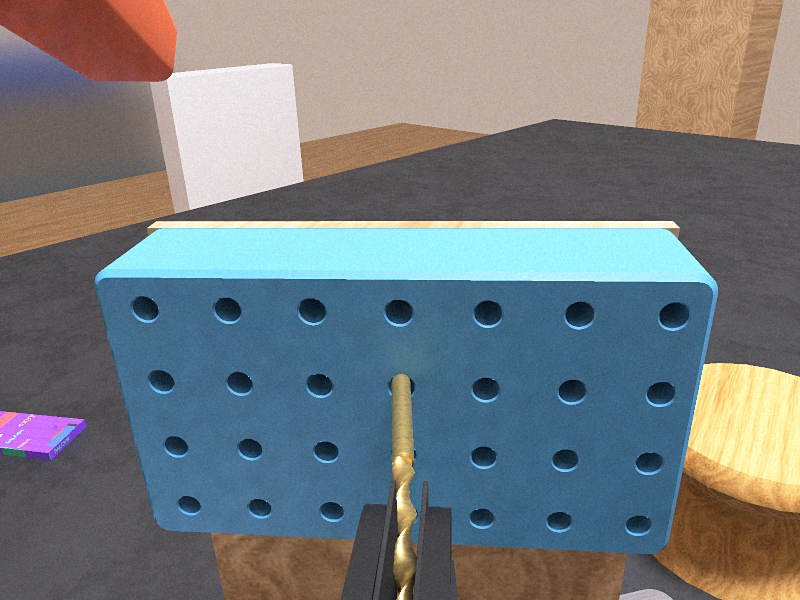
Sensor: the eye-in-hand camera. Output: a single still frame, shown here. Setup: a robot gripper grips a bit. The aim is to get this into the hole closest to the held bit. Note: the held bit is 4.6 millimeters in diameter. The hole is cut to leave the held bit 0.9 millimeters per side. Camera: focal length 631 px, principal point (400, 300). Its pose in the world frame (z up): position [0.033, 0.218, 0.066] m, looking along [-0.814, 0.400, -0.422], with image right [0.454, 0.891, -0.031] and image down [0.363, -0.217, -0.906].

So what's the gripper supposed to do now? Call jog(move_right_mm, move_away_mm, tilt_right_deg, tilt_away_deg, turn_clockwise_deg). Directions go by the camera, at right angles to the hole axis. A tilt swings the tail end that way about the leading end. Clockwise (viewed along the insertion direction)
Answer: jog(0.4, 2.6, -6, 2, 0)
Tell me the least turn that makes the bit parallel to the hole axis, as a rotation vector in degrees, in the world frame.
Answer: [0, 1, -6]
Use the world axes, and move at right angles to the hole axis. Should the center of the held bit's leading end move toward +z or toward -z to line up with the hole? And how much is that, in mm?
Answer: -z, 3 mm
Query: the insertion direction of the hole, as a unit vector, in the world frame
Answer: [-0.84, 0.54, 0.00]
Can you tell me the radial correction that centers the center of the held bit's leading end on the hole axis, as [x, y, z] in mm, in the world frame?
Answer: [0.0, 0.0, -2.6]
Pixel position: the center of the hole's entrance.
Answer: (401, 387)
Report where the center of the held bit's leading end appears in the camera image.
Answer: (400, 381)
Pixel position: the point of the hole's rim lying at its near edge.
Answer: (403, 377)
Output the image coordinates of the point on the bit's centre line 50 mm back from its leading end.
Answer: (405, 532)
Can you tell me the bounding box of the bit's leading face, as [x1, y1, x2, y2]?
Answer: [393, 374, 408, 387]
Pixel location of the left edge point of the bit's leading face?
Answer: (393, 380)
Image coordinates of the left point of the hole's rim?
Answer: (388, 385)
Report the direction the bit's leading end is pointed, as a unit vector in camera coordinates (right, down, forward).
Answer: [-0.01, -0.41, 0.91]
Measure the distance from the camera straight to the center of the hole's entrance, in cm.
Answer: 15.9 cm
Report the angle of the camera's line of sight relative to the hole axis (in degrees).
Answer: 33°
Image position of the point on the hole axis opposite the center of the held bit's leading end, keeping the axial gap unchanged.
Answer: (401, 390)
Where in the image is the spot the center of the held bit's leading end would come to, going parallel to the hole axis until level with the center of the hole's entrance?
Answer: (401, 378)
